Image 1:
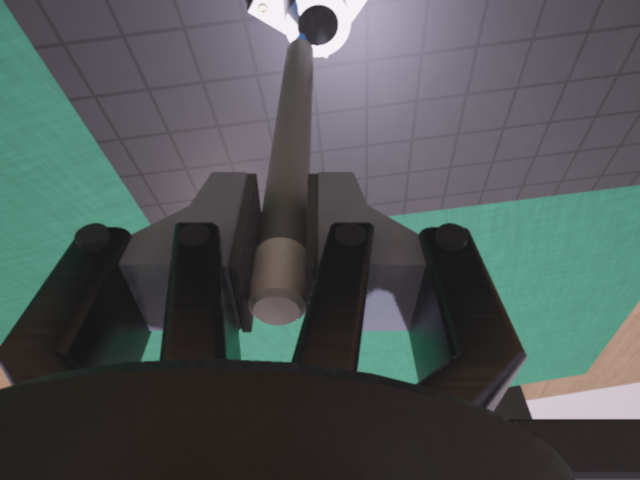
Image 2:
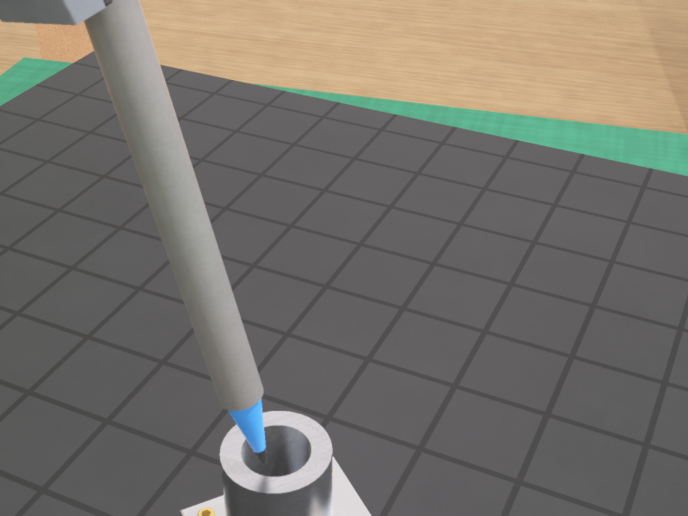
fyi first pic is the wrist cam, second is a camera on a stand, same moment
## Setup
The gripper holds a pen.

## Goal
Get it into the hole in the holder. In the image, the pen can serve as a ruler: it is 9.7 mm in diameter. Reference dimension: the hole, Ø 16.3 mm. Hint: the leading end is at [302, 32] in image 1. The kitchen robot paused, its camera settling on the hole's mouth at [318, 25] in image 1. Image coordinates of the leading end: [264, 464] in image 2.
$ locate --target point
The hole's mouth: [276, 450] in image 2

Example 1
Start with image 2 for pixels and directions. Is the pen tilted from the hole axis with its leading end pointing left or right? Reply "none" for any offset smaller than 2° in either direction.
Right
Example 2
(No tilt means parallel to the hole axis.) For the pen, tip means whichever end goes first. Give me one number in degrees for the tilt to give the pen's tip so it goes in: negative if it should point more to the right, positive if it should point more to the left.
+11°
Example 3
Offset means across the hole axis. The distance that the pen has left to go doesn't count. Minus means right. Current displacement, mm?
3 mm
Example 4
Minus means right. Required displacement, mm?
-3 mm
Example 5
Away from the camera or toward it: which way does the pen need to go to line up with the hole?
away
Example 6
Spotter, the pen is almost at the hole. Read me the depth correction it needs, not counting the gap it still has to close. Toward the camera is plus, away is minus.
-6 mm
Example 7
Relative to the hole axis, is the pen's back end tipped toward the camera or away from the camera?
Away
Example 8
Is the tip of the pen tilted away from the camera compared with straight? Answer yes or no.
no
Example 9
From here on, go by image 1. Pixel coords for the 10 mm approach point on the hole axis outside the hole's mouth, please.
[320, 39]
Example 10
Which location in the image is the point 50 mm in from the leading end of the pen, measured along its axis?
[297, 87]
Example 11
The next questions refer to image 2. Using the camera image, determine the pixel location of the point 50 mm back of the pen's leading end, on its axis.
[205, 287]
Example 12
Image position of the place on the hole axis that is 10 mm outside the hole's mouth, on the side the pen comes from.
[274, 418]
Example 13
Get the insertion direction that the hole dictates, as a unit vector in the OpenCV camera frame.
[0.00, 0.82, 0.57]
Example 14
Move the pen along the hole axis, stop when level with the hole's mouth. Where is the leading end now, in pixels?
[265, 470]
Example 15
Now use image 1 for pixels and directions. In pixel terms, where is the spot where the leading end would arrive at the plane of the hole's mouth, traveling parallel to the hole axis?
[301, 30]
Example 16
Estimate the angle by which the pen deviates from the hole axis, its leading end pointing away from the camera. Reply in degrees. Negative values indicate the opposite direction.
10
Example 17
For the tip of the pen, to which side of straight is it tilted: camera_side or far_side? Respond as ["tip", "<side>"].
["tip", "far_side"]
